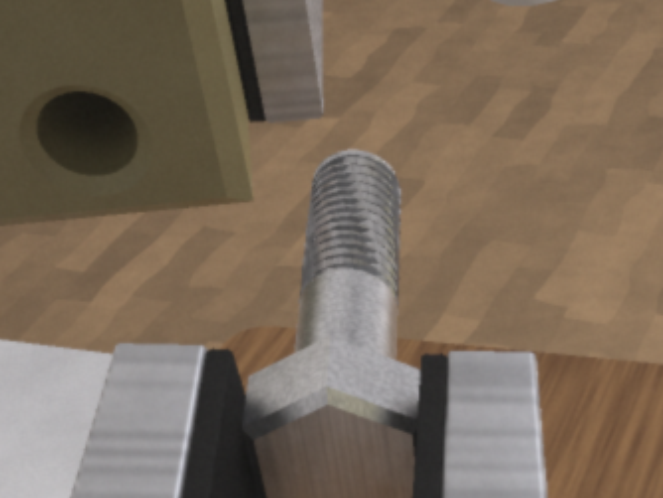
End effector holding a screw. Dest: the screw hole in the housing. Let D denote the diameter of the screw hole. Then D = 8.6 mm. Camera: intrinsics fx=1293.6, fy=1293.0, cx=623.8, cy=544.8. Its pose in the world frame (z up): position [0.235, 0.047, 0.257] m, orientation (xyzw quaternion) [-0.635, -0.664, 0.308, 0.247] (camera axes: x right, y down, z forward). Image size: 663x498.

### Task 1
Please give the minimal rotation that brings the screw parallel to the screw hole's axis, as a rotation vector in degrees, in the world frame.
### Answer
[1, 1, 7]

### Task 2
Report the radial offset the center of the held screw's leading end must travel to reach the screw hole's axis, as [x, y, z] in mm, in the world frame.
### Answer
[6.9, -22.0, 2.6]

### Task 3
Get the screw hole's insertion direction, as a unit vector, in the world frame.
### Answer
[-0.95, -0.28, 0.12]

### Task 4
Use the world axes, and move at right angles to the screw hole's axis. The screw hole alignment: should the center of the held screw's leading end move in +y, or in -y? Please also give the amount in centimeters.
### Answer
-y, 2.2 cm

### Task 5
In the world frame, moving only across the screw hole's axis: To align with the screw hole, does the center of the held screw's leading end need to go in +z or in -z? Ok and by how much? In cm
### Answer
+z, 0.3 cm

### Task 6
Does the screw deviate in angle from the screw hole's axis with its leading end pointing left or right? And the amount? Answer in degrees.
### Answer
Right, 7°

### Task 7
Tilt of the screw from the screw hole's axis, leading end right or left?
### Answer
Right

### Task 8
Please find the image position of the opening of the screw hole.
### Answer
(87, 142)

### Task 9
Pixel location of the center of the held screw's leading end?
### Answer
(356, 186)

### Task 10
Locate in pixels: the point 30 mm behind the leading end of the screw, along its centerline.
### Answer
(342, 416)

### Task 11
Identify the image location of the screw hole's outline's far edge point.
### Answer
(92, 183)

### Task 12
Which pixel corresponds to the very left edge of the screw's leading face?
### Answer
(312, 182)

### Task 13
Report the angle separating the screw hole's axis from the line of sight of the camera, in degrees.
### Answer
32°

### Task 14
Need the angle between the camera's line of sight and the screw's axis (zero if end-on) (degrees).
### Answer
34°

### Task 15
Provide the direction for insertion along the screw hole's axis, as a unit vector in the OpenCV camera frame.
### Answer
[-0.22, -0.74, 0.63]

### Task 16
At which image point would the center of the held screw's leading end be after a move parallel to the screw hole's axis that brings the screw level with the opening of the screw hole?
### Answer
(347, 128)

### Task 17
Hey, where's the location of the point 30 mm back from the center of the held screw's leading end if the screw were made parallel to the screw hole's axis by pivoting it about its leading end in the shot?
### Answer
(393, 414)
